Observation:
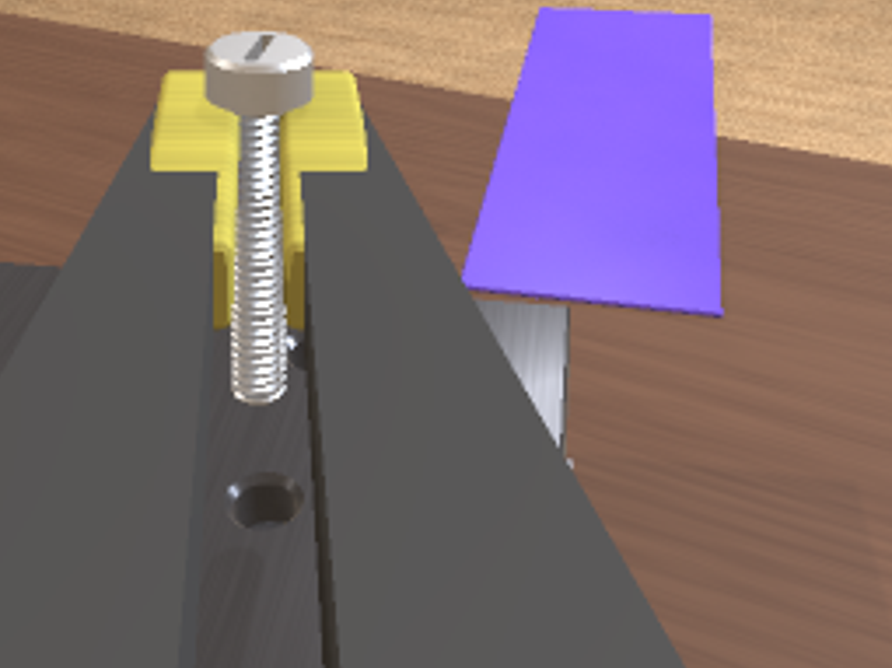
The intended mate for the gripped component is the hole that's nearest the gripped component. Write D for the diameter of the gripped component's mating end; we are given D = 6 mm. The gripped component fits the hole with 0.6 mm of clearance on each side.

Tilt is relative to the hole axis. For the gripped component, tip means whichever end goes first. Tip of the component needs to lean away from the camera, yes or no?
Yes

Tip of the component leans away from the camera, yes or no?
No

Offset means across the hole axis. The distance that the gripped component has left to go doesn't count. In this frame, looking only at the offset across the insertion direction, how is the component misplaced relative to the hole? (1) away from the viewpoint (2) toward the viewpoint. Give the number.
1

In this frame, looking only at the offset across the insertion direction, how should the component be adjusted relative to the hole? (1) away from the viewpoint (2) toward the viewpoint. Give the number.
2

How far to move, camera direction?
3 mm toward the camera.

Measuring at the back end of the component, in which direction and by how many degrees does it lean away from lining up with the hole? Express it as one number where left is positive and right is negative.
-4°
